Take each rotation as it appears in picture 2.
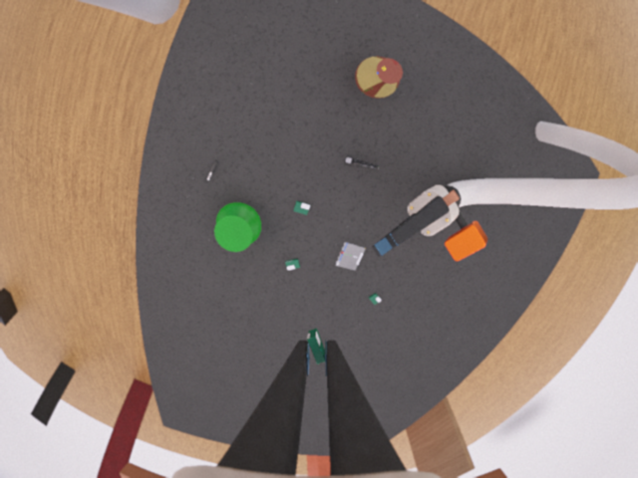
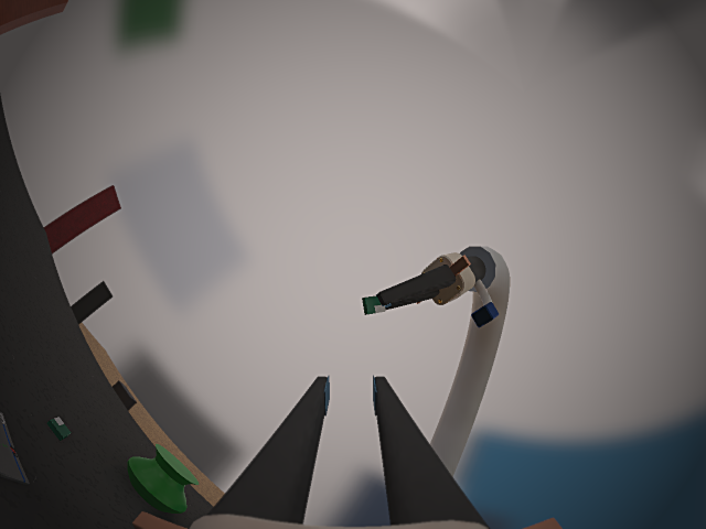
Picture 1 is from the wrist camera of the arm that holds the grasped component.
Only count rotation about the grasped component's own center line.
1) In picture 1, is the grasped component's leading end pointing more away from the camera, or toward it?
away
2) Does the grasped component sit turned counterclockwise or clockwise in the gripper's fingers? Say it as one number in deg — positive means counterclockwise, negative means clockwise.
-20
